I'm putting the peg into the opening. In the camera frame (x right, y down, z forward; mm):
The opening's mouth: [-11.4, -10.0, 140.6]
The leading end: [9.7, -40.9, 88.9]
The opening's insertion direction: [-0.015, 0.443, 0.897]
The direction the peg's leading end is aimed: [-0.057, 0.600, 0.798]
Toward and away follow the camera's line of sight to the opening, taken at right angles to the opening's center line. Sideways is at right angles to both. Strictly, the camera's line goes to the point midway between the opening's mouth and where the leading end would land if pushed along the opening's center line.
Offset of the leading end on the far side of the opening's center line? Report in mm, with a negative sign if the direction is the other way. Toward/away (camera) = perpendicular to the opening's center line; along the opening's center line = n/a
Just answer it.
4.9
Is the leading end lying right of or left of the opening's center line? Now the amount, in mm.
right, 20.2 mm
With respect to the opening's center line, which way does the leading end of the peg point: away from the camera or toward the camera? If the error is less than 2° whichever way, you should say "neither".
toward
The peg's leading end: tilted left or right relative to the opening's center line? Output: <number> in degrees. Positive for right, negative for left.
-2
